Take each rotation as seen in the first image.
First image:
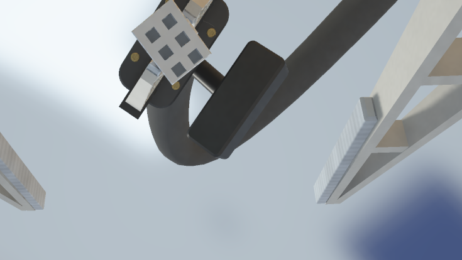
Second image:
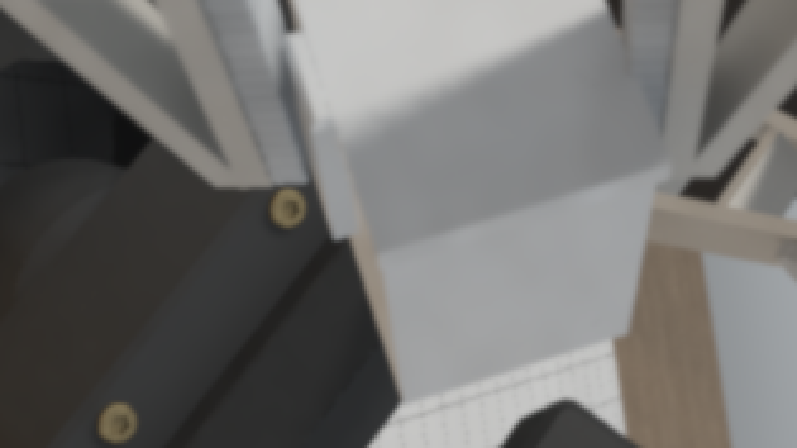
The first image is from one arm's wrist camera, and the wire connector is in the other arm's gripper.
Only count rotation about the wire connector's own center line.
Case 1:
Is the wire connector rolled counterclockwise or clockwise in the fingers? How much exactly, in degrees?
18° clockwise
